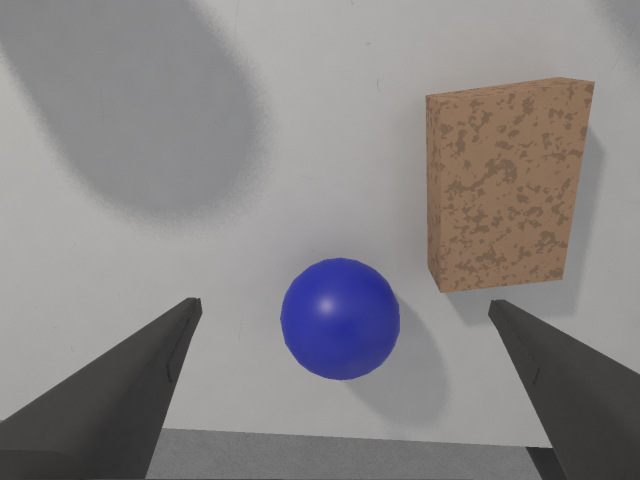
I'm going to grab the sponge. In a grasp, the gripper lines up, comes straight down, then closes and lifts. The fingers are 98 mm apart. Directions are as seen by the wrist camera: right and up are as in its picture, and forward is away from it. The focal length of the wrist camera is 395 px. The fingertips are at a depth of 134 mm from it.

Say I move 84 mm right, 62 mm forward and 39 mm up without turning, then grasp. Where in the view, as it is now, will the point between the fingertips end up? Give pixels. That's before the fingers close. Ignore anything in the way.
[506, 206]

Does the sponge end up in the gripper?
Yes.

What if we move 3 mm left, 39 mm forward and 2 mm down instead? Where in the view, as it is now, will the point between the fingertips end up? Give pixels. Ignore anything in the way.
[333, 295]

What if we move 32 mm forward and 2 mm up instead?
[340, 288]

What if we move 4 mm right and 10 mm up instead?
[358, 277]

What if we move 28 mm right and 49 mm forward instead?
[399, 288]

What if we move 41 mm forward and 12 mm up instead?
[339, 264]

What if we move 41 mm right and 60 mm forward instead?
[420, 285]

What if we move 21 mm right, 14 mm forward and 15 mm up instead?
[399, 260]
